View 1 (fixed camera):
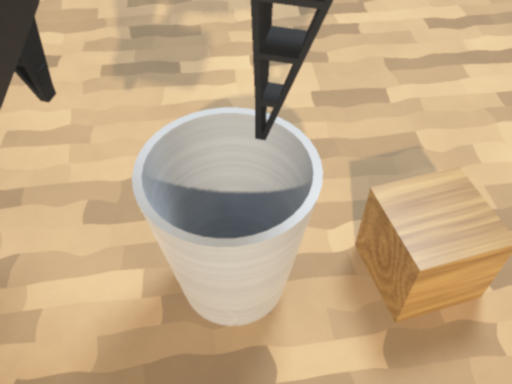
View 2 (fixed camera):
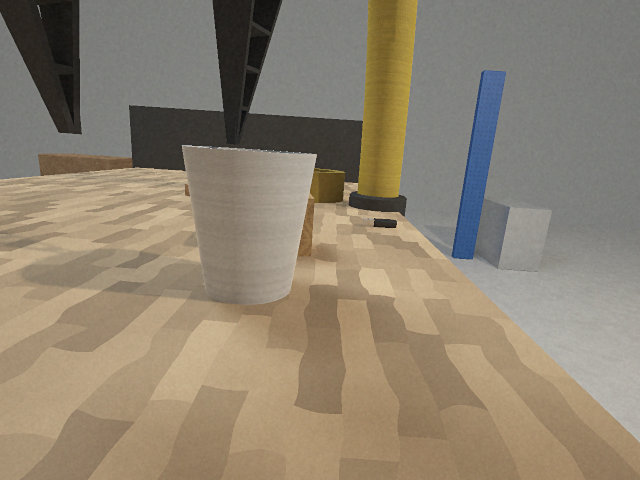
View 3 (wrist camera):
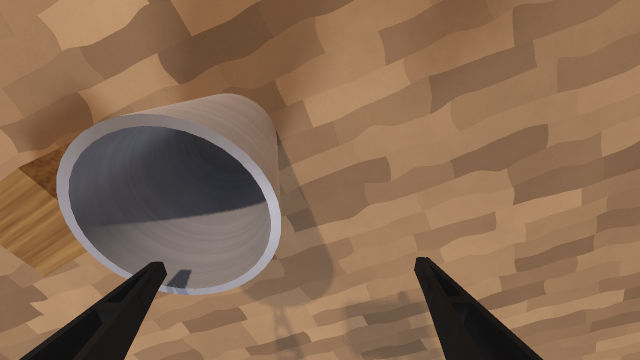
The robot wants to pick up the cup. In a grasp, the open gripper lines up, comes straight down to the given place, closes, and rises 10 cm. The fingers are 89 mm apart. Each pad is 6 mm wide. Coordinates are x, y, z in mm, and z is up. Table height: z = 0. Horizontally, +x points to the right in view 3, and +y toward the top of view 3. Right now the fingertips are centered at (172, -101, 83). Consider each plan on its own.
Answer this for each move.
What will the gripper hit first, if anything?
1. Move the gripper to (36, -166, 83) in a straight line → Nothing
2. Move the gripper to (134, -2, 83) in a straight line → Nothing
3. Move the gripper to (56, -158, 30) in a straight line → The cup
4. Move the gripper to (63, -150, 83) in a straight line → Nothing
